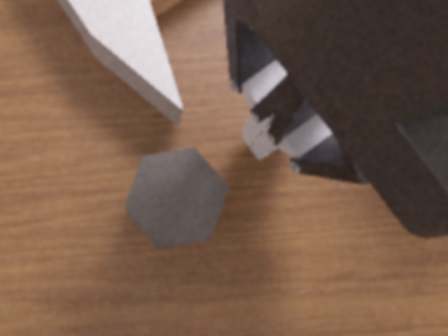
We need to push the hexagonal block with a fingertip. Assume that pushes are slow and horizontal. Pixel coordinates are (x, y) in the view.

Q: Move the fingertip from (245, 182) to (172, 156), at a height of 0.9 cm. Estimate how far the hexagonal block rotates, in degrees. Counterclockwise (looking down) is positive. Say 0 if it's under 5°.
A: 51

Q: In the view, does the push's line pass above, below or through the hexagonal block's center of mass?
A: Above it

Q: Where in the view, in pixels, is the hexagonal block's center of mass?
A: (175, 200)

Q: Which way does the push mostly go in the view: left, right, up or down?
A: left
